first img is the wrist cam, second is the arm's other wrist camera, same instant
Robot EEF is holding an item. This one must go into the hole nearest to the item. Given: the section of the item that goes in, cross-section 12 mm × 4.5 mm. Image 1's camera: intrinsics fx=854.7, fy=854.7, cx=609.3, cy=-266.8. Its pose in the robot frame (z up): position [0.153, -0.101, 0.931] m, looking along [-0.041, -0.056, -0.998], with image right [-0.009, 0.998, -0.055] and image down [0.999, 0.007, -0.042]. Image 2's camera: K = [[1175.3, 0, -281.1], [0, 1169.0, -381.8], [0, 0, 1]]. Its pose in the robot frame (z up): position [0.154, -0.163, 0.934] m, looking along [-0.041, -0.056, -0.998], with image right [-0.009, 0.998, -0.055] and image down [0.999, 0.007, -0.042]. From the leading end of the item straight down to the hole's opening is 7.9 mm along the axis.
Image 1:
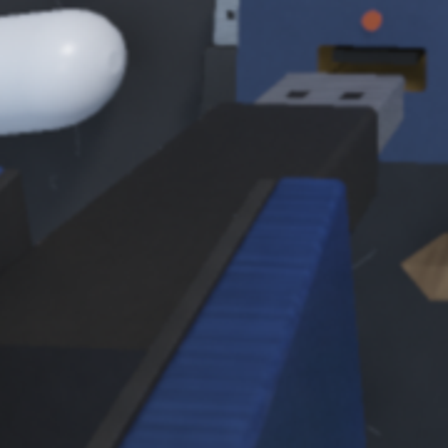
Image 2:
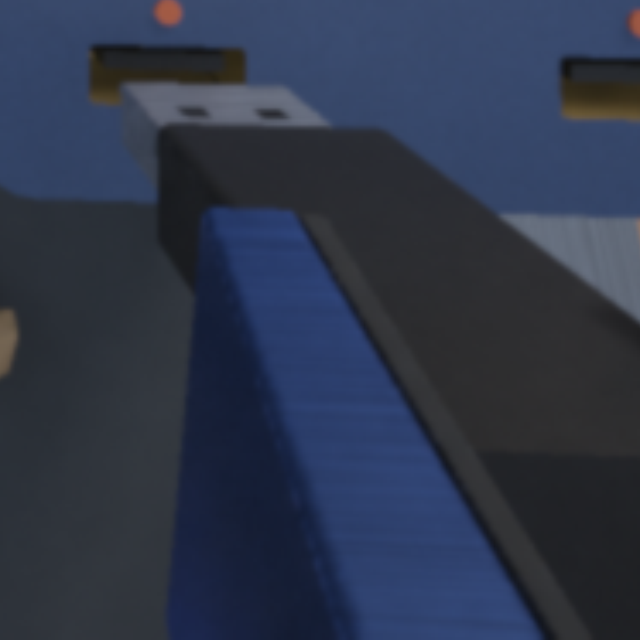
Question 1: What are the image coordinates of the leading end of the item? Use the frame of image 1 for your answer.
(345, 96)
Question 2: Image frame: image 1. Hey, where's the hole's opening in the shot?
(371, 68)
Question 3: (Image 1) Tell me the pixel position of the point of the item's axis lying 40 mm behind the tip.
(86, 375)
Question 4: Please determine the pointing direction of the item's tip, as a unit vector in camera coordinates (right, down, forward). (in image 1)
[0.05, 0.04, 1.00]
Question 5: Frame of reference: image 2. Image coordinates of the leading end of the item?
(202, 114)
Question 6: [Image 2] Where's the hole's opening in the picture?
(167, 76)
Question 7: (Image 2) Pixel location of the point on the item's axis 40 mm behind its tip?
(570, 496)
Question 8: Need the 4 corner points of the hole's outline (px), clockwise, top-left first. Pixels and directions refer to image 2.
(89, 43), (245, 47), (246, 108), (89, 104)
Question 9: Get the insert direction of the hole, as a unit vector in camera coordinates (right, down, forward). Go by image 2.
[0.06, 0.04, 1.00]
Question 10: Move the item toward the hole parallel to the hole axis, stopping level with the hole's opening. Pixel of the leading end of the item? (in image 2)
(167, 77)
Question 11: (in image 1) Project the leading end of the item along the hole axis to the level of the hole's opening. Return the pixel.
(371, 69)
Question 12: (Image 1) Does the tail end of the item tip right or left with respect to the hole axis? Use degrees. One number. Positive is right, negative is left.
1
